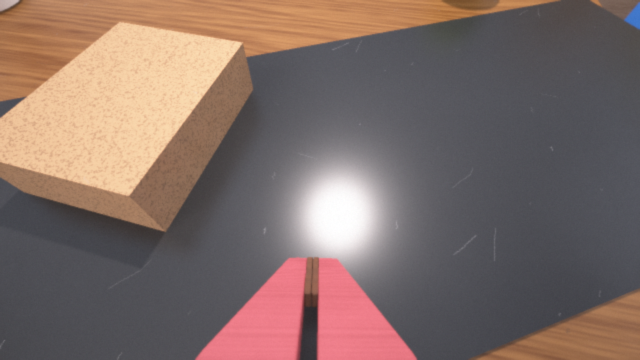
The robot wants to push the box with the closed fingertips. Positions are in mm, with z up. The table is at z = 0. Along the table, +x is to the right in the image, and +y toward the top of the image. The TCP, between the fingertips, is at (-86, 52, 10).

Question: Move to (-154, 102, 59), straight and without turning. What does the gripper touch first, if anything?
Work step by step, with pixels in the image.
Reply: Path of the gripper's tip: (313, 262) to (125, 84)
Height above the table: 10 mm to 59 mm
Nothing is in the way.
Answer: Nothing
